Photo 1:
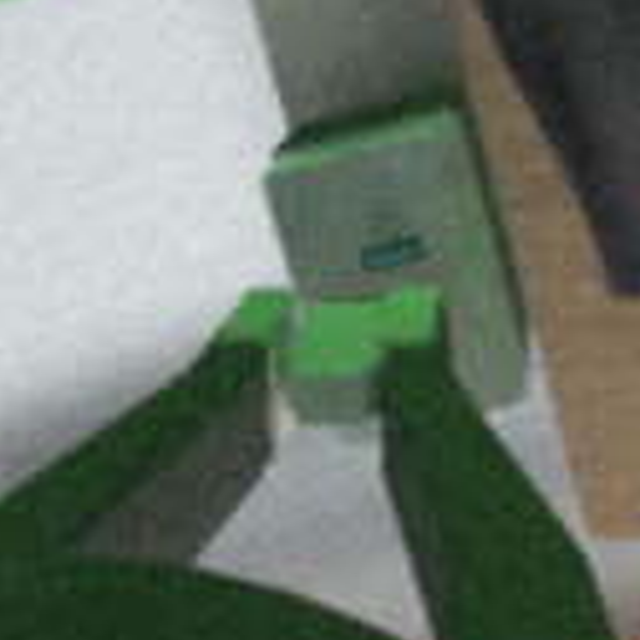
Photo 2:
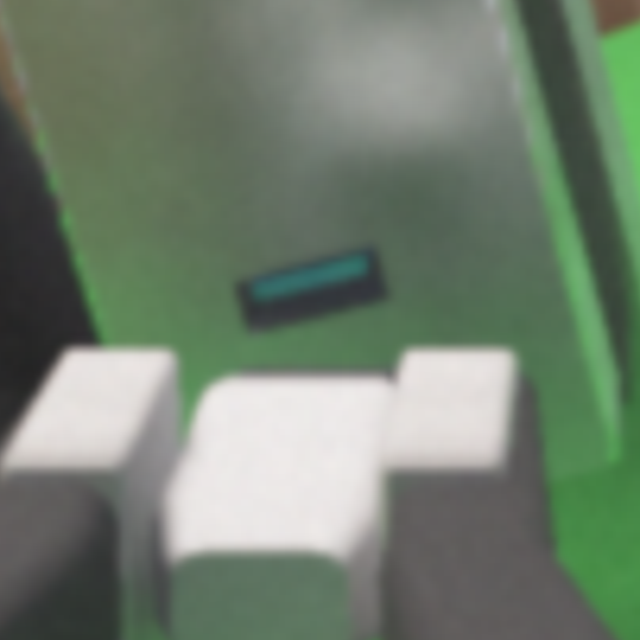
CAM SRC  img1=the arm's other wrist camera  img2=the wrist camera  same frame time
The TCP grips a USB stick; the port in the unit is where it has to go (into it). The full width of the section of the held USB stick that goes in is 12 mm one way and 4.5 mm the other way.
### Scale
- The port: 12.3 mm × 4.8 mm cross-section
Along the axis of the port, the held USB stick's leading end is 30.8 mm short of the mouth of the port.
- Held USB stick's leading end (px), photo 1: (356, 308)
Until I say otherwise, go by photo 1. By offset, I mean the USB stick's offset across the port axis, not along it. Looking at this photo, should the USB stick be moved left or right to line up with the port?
It should be moved right.
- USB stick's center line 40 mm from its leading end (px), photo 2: (261, 607)
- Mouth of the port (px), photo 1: (393, 253)
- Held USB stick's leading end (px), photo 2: (325, 396)
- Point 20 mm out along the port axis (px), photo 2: (285, 364)
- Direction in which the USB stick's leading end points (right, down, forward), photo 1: [0.00, -0.28, 0.96]
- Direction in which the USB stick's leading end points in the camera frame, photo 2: [0.00, -0.28, 0.96]
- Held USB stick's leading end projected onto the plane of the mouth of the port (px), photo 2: (361, 279)
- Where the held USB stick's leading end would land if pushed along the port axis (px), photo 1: (371, 258)
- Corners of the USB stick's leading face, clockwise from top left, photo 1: (320, 295), (391, 296), (392, 321), (321, 321)
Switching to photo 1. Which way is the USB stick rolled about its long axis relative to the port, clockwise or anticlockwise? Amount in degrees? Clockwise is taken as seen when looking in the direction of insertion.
Clockwise, 14.8°
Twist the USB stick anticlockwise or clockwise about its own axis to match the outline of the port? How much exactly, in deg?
Anticlockwise, 14.8°
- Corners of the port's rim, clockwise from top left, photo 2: (231, 282), (375, 244), (391, 300), (248, 337)
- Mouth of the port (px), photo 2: (311, 291)
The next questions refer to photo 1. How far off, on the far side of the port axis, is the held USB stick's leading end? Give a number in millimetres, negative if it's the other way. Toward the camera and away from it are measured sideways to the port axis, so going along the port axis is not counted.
2.1
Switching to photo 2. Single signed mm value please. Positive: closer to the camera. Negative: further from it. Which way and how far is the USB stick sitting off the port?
2.3
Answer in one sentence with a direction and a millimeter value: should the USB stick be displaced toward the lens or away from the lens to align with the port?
It should be displaced 2.3 mm away from the lens.
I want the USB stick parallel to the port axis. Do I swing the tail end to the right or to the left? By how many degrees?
0.0°
